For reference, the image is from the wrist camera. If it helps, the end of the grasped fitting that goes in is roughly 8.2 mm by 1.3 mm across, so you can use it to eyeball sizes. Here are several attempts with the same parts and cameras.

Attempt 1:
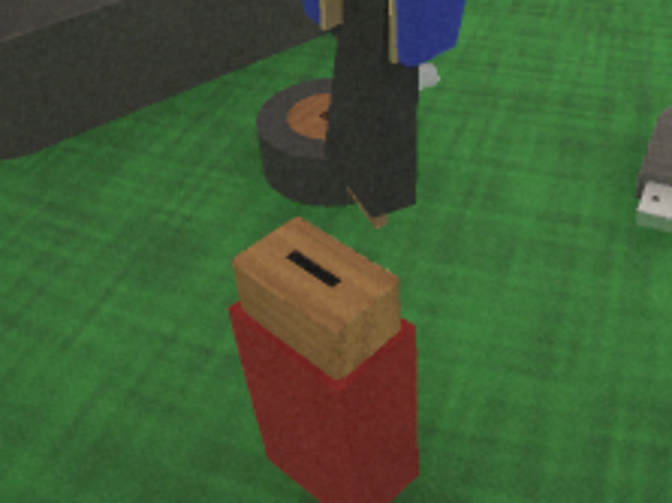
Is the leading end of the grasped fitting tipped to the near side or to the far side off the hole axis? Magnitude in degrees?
far side, 3°
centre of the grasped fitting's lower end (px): (366, 209)
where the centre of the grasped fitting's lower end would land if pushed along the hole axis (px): (369, 256)

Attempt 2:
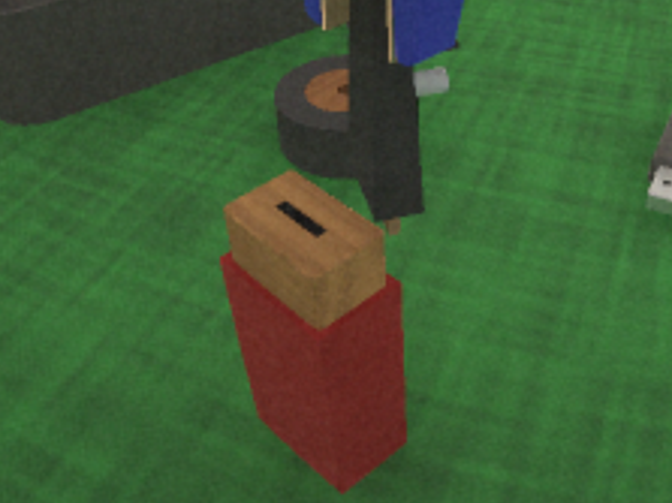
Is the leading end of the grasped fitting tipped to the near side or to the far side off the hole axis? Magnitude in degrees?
0°
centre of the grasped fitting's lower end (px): (385, 216)
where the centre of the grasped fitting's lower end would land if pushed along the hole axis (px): (386, 239)

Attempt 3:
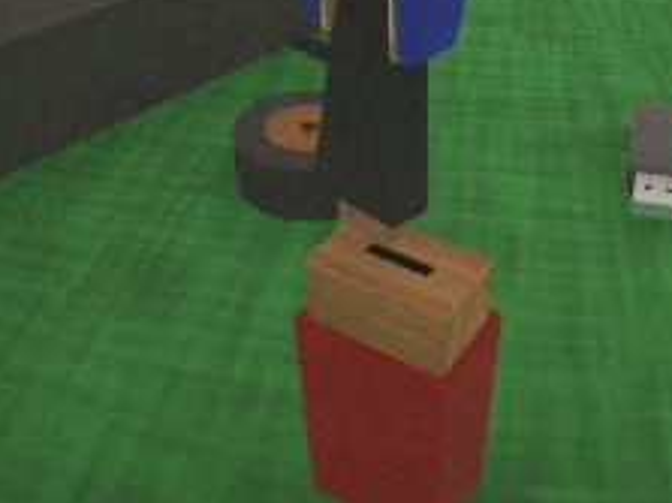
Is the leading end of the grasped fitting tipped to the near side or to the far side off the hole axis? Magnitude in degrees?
near side, 5°
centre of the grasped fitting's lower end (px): (366, 233)
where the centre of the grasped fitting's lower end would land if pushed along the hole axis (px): (367, 246)

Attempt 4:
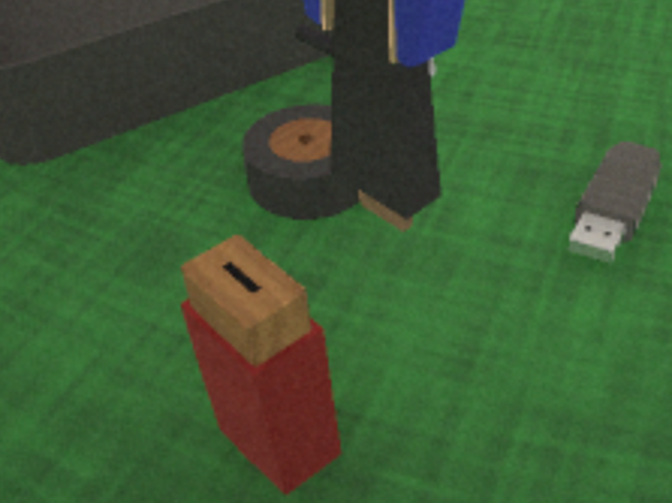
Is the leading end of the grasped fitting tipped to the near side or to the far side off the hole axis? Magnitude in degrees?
0°
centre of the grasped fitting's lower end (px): (385, 216)
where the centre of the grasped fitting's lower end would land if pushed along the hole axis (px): (392, 357)

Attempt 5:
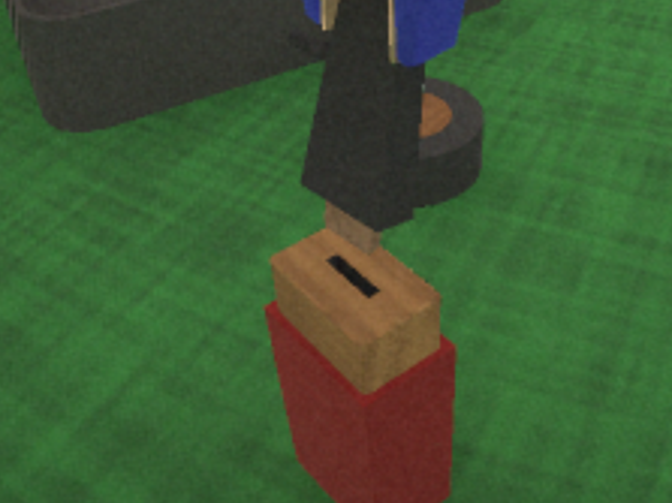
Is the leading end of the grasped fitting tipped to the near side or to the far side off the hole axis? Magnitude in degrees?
near side, 11°
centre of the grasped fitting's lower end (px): (350, 239)
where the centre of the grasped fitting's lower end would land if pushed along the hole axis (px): (353, 276)

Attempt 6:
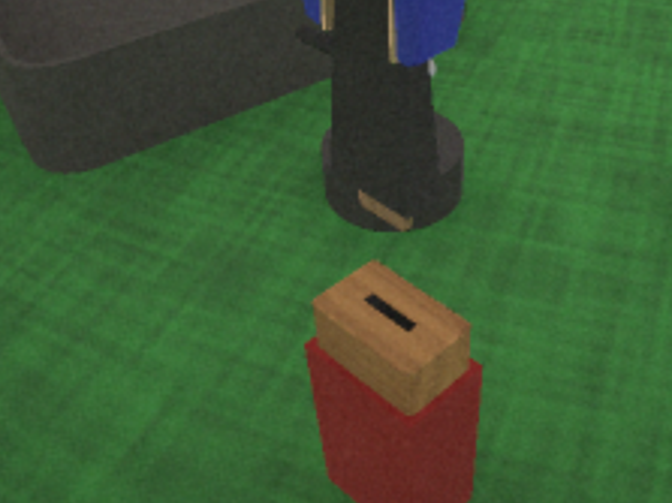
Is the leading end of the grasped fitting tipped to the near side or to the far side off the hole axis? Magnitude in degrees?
0°
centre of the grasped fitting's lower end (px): (385, 216)
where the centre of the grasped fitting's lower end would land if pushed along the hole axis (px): (390, 312)

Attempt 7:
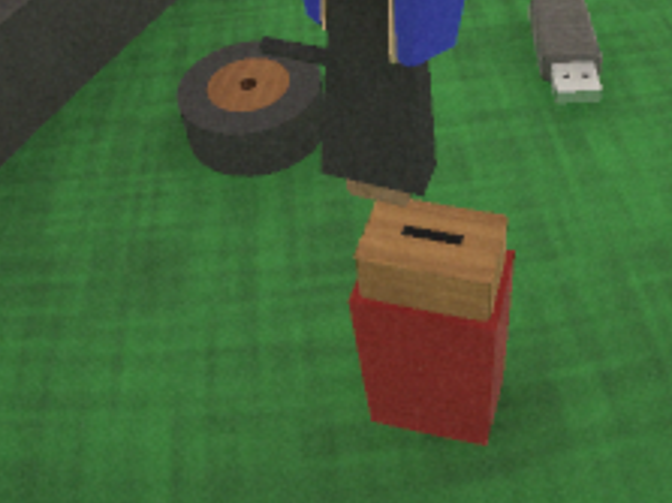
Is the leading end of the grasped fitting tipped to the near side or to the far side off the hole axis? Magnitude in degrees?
near side, 1°
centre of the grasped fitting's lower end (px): (379, 197)
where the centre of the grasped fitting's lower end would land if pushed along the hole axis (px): (385, 254)

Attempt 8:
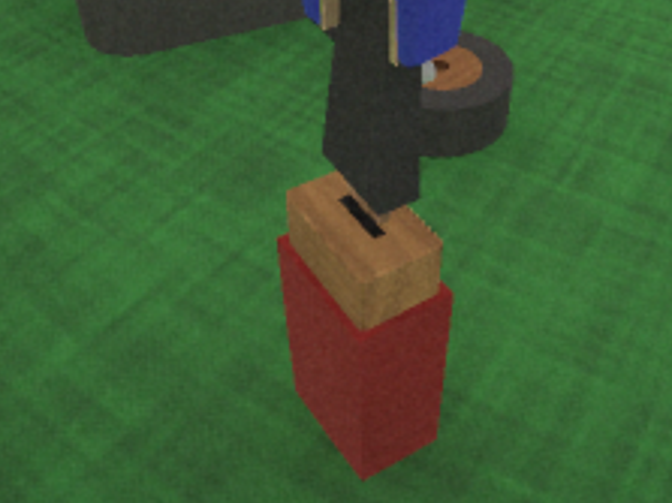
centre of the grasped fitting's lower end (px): (367, 206)
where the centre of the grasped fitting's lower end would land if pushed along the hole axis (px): (367, 222)
